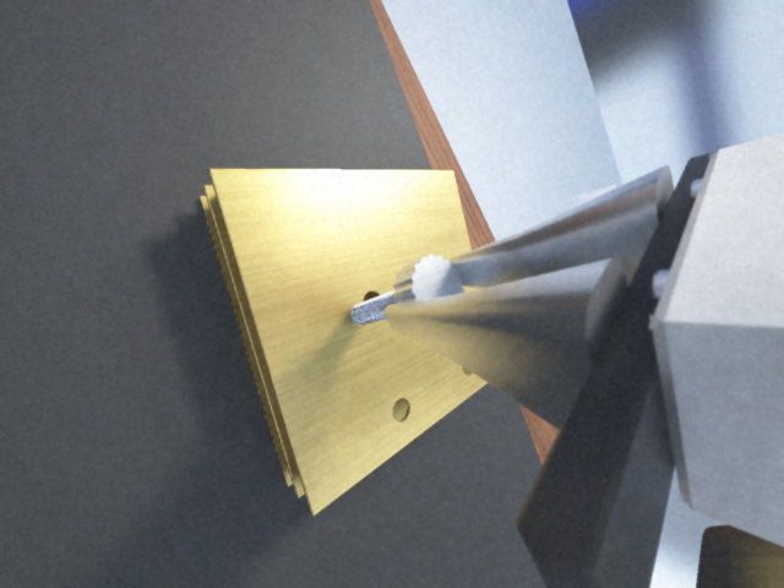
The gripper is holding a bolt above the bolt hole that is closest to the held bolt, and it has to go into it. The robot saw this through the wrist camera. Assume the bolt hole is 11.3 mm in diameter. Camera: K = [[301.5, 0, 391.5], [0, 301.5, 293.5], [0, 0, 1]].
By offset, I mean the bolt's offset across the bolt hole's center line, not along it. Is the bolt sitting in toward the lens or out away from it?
in
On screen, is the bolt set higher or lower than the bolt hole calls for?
lower
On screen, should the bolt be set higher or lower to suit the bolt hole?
higher
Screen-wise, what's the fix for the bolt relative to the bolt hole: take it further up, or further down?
Take it further up on the screen.
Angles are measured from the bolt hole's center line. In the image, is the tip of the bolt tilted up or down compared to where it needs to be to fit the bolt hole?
down
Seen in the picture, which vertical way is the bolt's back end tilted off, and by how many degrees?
Up, 7°
